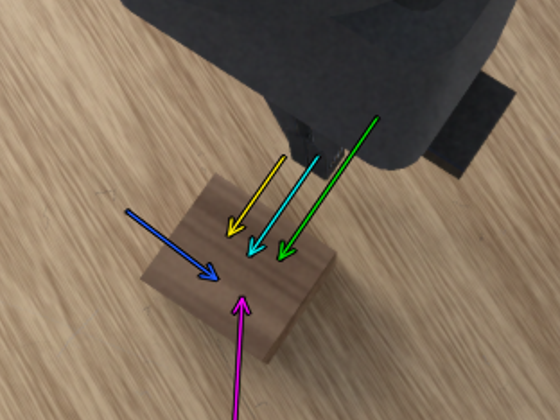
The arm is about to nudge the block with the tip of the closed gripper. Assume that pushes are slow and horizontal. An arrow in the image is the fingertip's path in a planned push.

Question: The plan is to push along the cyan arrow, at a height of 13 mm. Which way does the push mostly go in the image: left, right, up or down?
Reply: down

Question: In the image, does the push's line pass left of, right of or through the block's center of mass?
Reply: Through it

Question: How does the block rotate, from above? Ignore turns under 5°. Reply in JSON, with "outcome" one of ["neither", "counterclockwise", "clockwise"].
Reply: {"outcome": "neither"}
